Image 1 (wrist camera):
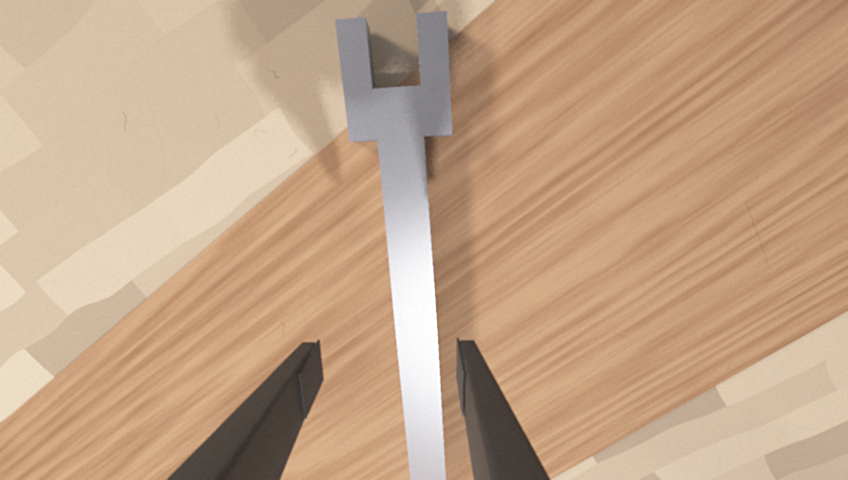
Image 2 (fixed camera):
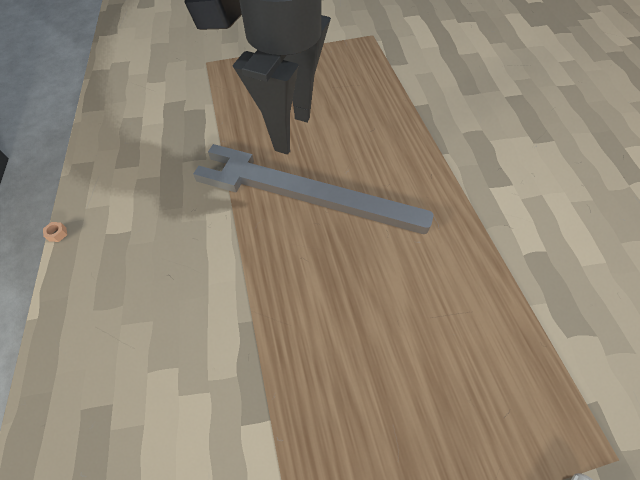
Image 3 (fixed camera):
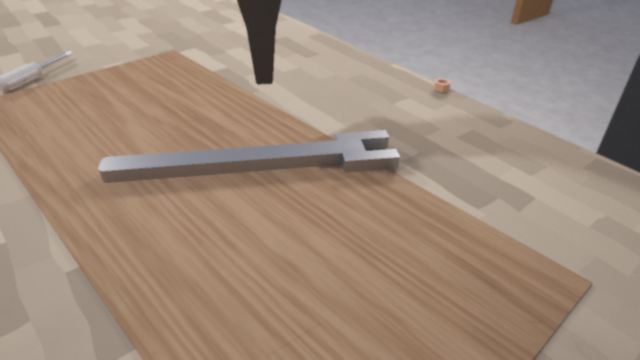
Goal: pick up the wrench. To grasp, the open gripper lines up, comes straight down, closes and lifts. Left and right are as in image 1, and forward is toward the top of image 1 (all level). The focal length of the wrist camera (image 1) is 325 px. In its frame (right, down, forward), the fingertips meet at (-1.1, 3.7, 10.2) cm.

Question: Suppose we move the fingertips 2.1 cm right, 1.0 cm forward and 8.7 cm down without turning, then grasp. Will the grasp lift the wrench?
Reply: No

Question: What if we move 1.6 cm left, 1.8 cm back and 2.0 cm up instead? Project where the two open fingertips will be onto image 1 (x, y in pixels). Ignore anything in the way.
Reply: (243, 463) and (400, 461)

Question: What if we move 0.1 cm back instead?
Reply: (322, 361) and (456, 359)
